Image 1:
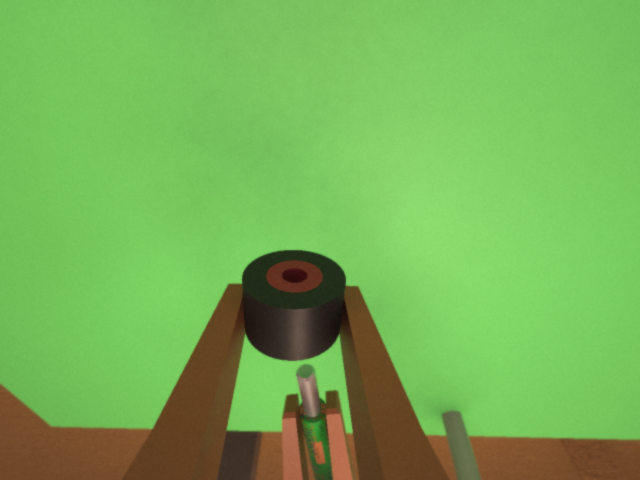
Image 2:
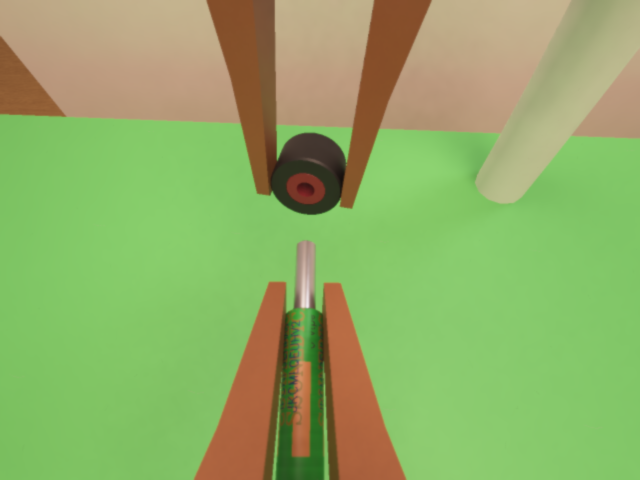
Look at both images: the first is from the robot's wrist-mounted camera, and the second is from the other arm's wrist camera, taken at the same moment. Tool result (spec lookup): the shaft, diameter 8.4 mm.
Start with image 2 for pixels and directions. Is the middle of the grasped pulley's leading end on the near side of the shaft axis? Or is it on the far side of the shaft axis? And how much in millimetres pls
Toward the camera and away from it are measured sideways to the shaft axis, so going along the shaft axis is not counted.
Near side, 1 mm
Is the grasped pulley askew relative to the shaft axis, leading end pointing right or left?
Left
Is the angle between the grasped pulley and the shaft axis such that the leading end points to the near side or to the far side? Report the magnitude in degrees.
Near side, 6°
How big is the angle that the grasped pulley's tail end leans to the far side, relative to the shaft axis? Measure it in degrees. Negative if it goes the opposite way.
6
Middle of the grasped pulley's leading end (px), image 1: (293, 324)
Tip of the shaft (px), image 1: (305, 371)
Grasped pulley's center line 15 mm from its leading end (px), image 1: (294, 291)
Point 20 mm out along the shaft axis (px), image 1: (299, 341)
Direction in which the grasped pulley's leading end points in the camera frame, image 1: [-0.06, 0.88, 0.46]
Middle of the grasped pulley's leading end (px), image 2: (305, 189)
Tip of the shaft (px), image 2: (306, 244)
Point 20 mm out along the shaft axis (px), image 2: (307, 208)
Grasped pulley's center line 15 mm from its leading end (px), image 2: (310, 170)
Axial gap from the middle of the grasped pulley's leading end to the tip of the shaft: 31 mm
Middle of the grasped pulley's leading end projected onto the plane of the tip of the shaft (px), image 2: (303, 243)
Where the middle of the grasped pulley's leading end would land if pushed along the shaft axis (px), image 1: (303, 373)
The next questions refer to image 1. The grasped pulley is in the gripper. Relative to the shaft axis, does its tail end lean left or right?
Right
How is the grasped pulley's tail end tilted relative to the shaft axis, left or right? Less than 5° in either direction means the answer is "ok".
Right
